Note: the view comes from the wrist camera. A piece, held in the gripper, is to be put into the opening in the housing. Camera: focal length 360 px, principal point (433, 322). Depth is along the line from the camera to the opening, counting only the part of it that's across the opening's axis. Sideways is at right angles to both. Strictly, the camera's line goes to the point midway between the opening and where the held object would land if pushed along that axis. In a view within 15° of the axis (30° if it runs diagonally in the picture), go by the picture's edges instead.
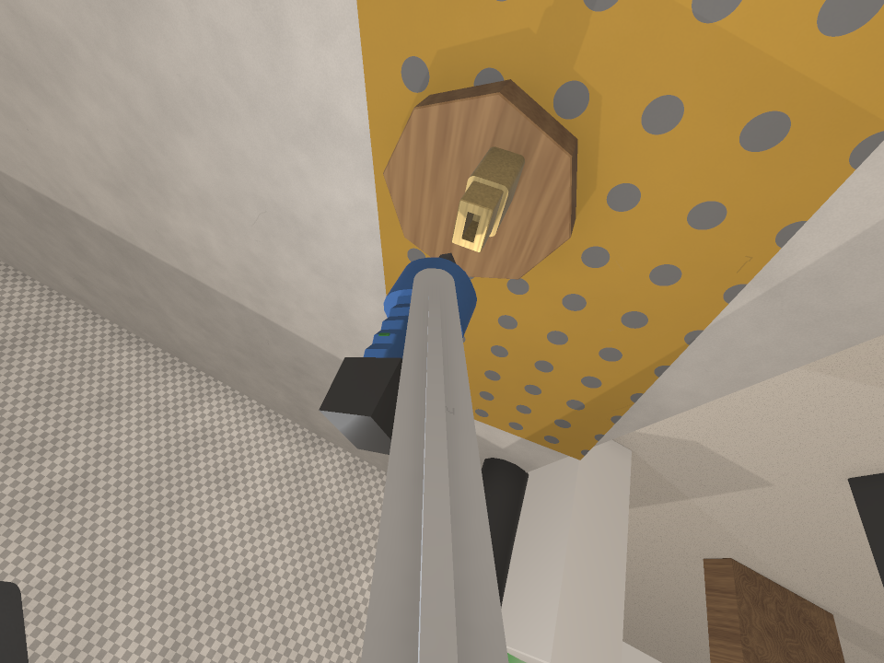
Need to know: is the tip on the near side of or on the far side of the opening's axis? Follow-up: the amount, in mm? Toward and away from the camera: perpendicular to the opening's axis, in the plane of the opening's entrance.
9.9 mm to the far side

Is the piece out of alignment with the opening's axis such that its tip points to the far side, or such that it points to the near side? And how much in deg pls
1 deg to the far side

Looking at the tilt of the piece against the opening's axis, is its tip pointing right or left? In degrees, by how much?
2 deg left

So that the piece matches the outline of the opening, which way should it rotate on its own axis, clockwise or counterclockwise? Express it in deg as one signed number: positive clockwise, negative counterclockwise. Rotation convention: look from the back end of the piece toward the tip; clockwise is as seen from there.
32

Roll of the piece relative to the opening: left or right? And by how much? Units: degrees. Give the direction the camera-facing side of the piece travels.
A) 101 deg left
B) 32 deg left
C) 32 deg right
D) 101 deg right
B

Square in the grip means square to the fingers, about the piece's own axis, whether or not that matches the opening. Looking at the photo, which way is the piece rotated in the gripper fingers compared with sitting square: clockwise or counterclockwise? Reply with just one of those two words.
counterclockwise

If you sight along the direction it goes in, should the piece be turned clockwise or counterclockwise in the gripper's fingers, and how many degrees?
Clockwise, 28 degrees

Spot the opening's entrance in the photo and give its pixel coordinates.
(470, 227)

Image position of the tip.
(451, 265)

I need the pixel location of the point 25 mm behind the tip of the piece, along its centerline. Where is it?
(429, 309)

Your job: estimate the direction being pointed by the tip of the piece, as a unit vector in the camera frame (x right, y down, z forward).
[0.35, -0.70, 0.62]

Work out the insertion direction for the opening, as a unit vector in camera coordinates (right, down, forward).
[0.38, -0.70, 0.61]

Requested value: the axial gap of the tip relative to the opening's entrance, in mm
13.4

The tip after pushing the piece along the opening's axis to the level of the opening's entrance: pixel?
(463, 246)

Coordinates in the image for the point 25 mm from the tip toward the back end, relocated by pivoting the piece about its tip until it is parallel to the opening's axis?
(426, 308)
